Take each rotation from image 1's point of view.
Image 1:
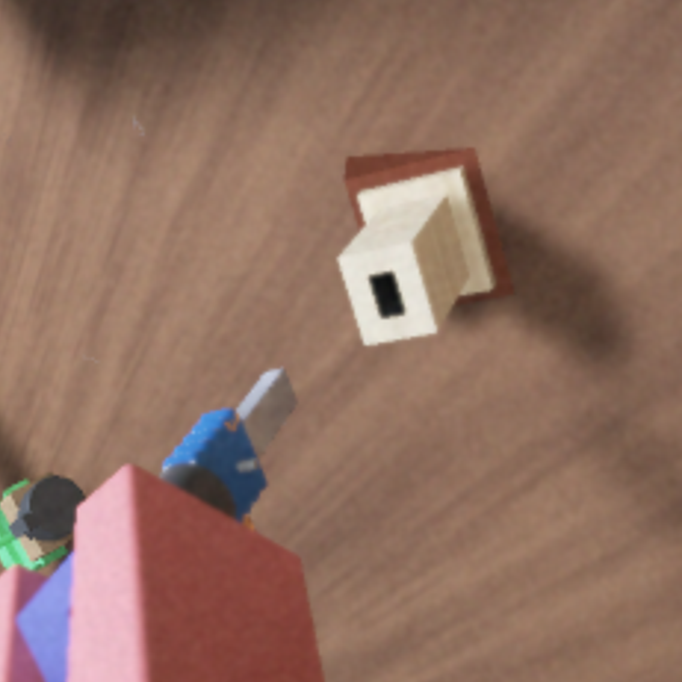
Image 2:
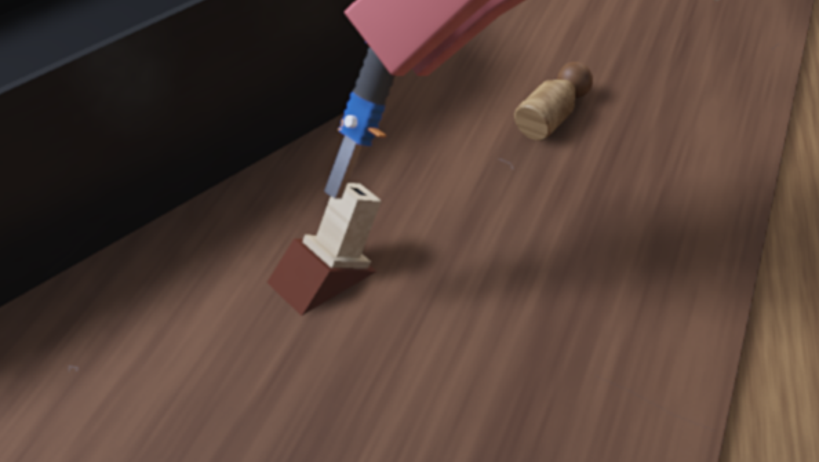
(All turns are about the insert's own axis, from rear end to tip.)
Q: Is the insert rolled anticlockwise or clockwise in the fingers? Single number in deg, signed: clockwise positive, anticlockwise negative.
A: +24
